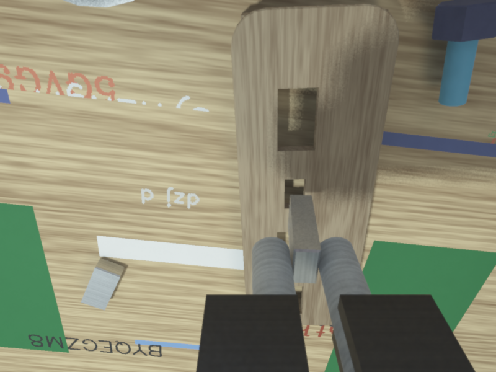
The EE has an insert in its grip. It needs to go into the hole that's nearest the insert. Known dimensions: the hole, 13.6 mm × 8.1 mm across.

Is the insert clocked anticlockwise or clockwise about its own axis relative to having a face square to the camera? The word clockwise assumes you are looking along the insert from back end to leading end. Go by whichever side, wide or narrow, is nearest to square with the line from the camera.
clockwise
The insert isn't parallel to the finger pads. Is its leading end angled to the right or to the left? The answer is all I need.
right
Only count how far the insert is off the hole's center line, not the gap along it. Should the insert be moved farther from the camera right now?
Yes
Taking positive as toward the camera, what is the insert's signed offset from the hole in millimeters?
+4.0 mm
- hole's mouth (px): [294, 194]
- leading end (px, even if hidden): [299, 209]
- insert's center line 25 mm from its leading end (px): [304, 259]
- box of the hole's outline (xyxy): [284, 179, 305, 208]
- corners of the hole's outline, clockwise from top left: [284, 179], [305, 179], [304, 208], [284, 208]
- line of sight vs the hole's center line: 33 degrees
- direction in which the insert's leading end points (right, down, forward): [0.07, -0.51, 0.86]
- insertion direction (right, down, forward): [0.02, -0.51, 0.86]
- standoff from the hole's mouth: 16.6 mm
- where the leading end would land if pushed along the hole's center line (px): [294, 185]
